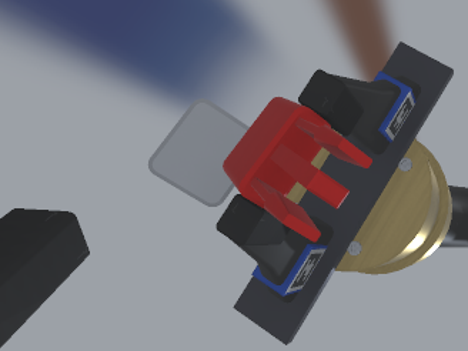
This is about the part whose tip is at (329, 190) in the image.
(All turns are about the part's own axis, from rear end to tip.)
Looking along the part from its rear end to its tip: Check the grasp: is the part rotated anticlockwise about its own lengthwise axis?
Yes

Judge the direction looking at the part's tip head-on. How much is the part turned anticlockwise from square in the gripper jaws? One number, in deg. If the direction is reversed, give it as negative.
-4.3
